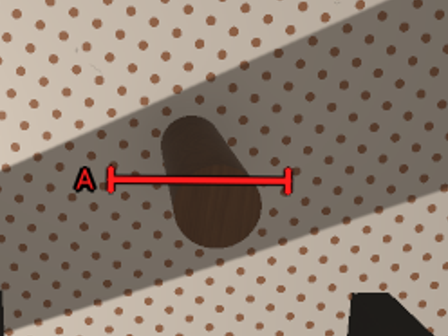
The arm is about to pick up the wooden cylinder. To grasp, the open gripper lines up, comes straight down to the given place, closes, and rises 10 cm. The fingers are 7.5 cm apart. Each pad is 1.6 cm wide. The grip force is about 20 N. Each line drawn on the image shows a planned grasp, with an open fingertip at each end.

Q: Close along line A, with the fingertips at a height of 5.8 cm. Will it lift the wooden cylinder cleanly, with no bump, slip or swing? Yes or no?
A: Yes
